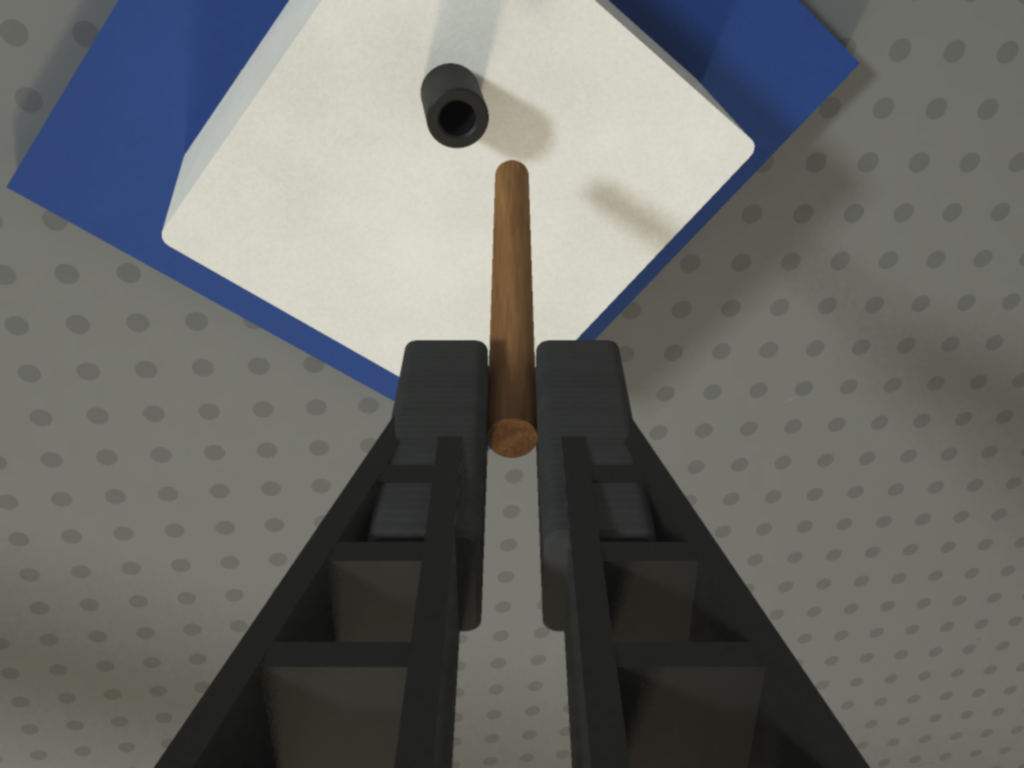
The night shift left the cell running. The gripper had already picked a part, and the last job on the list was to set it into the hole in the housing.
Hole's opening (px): (458, 119)
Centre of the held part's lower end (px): (512, 175)
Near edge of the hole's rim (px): (452, 102)
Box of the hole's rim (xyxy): [439, 101, 476, 136]
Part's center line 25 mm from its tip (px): (512, 242)
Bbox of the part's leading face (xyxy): [495, 160, 528, 191]
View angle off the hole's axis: 21°
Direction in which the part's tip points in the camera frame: [0.00, -0.59, 0.81]
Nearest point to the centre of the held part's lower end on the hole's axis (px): (461, 130)
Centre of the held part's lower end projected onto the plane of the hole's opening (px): (507, 163)
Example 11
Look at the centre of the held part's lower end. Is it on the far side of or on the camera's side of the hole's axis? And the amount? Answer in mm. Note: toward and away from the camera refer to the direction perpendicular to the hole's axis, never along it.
11.1 mm to the far side
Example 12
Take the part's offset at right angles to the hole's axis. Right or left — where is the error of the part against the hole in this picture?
Right
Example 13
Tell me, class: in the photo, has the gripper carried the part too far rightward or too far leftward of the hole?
It has carried it too far rightward.
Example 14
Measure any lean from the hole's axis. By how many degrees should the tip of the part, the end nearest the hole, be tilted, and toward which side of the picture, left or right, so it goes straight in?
8° to the left
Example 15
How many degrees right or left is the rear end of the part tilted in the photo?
8° left.
